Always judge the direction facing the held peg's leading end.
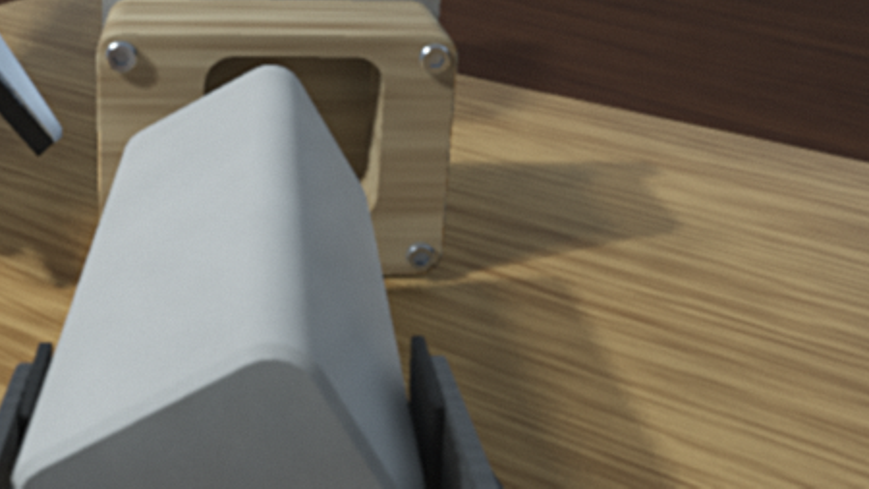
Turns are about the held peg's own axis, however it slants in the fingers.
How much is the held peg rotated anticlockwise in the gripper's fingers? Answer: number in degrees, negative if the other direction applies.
-30
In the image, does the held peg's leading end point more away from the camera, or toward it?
away
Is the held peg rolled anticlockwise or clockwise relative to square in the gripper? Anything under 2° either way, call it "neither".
clockwise
